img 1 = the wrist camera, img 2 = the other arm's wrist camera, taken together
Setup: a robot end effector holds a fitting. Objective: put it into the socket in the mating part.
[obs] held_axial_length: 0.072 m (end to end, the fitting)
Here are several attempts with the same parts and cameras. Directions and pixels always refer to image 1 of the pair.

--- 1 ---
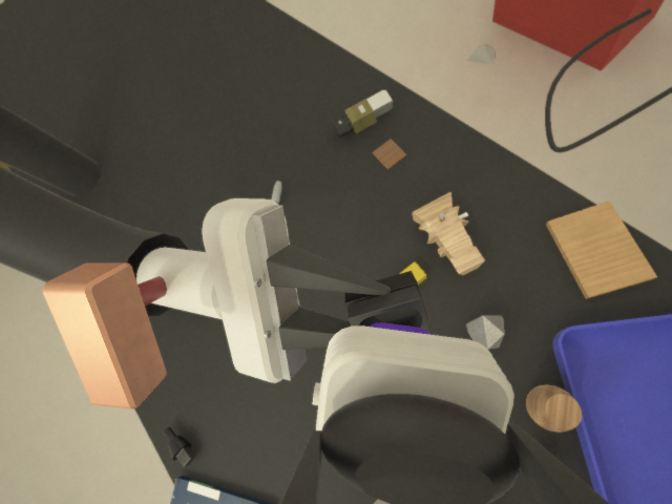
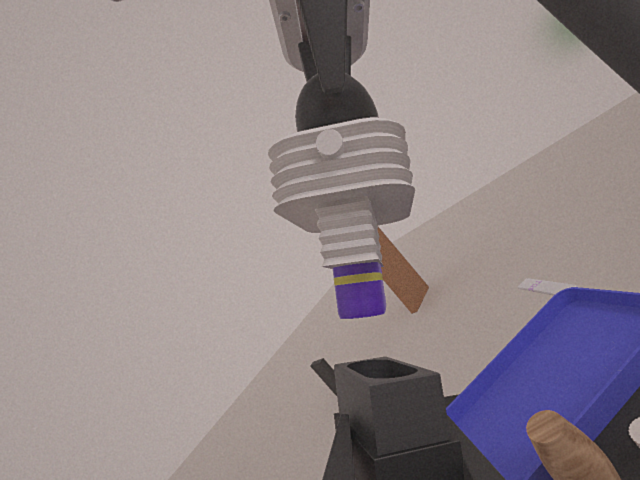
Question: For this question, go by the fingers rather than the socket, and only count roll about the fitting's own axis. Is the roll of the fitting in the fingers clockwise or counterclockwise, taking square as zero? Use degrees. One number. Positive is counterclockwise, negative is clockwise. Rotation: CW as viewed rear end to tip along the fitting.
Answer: -8

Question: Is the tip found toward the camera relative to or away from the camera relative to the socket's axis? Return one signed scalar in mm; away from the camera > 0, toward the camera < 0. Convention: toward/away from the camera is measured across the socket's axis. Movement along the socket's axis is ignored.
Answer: -2
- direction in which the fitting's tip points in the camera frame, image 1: [0.06, -0.25, 0.97]

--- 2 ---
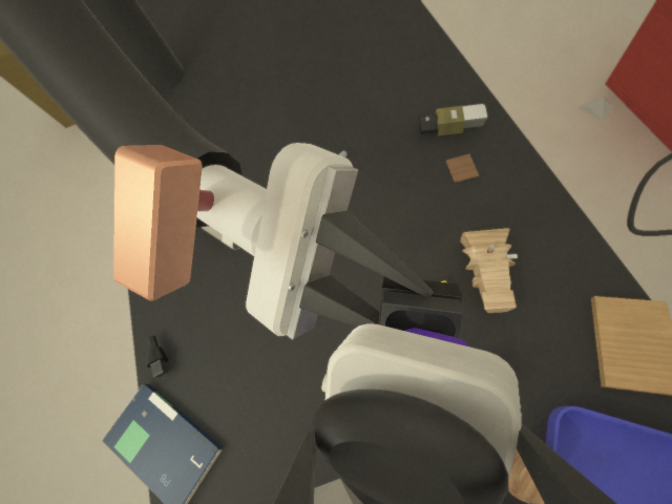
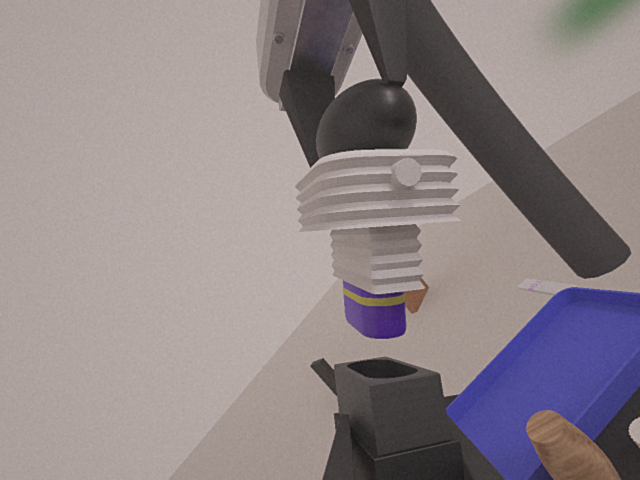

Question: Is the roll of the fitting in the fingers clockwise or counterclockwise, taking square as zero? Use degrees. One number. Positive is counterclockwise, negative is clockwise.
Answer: -6

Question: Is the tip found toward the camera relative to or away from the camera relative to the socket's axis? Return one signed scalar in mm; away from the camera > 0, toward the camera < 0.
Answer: 4
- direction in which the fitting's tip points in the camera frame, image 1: [0.38, -0.21, 0.90]

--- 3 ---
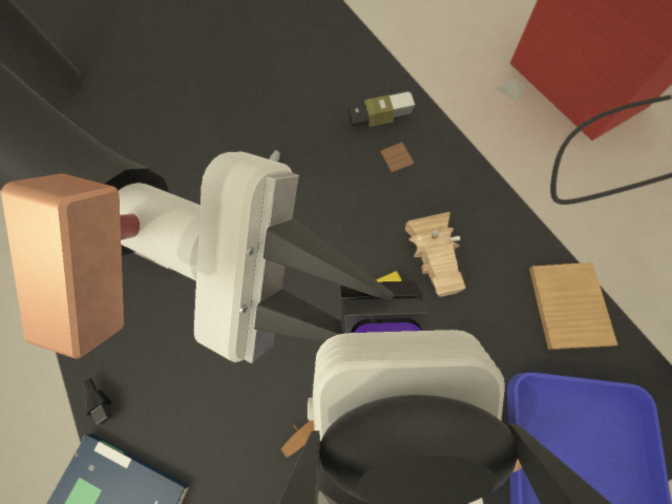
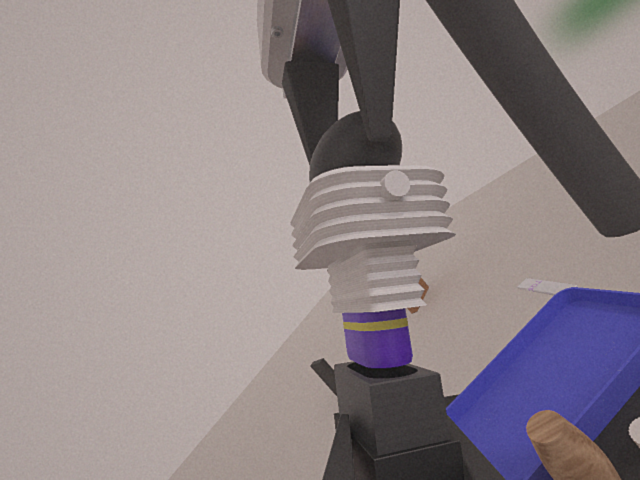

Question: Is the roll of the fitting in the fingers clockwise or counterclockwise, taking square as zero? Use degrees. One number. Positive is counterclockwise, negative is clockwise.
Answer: 0

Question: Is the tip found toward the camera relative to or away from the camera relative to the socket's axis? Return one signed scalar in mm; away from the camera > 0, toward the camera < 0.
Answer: 0
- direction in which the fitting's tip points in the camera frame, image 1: [-0.02, -0.27, 0.96]

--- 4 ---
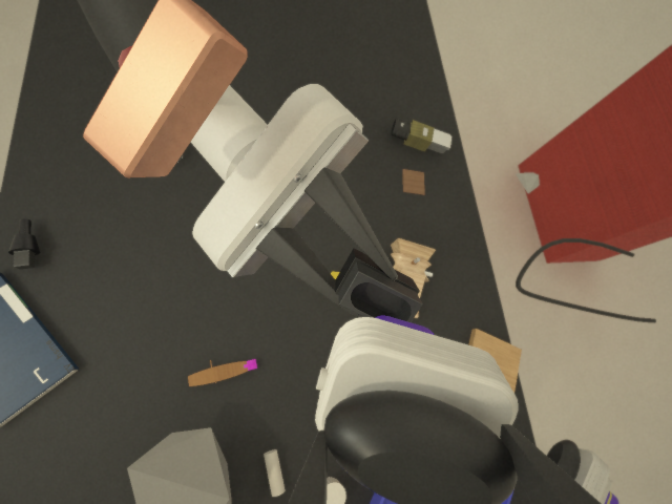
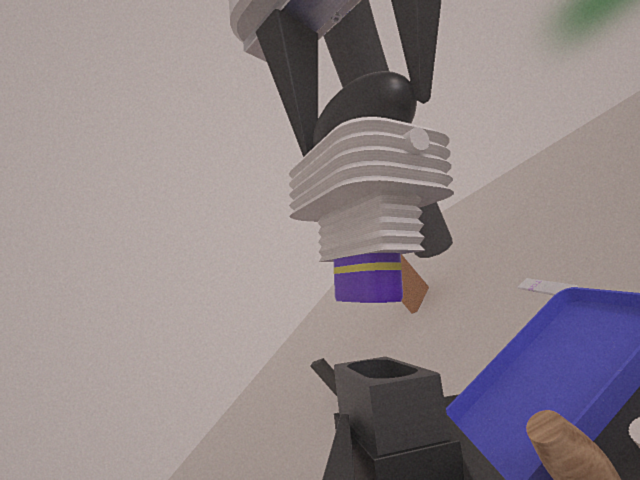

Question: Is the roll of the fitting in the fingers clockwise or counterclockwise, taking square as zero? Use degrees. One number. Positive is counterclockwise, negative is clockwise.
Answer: -17

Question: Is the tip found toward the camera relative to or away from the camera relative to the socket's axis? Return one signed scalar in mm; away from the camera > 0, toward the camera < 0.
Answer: 7
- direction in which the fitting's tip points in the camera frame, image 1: [0.07, -0.29, 0.95]
